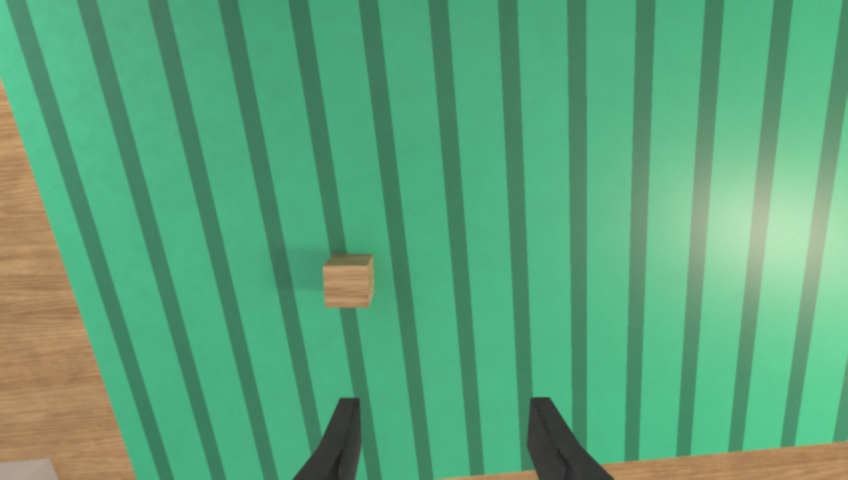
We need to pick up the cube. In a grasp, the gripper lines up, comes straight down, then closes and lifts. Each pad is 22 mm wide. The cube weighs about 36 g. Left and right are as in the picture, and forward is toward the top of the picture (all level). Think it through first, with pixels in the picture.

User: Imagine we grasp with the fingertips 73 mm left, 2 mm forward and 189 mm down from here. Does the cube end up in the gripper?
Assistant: Open fingertips: (310, 269) and (385, 269)
Their height above the table: 42 mm
Way in: clear.
Between the pads: nothing. They close 3 mm short of it.
Answer: No.
